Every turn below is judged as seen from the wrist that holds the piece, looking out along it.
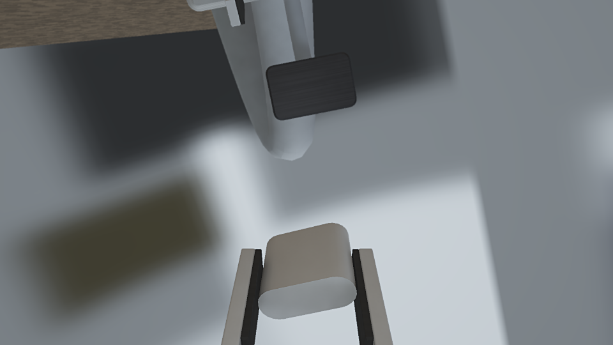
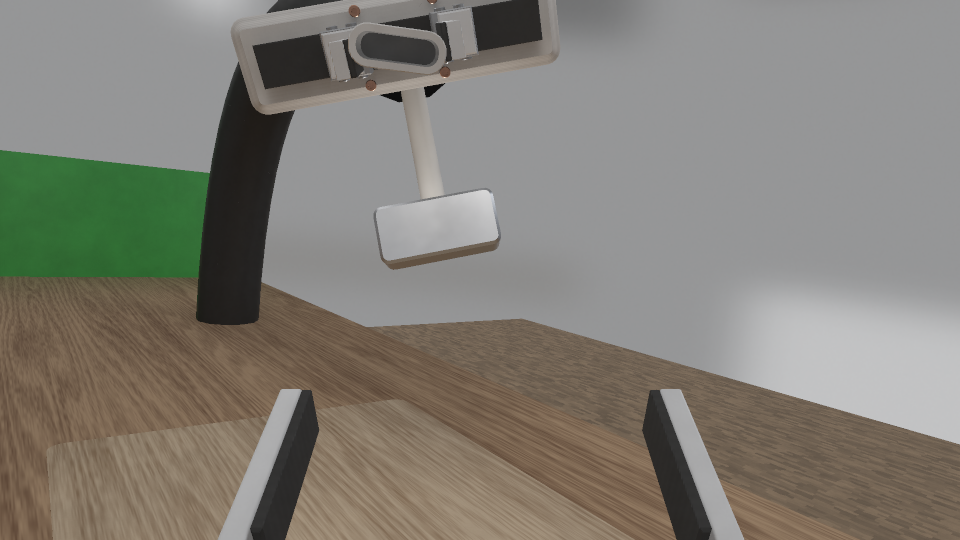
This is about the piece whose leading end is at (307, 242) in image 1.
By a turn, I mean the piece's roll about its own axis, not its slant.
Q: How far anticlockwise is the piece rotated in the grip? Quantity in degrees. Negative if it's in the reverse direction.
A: +17
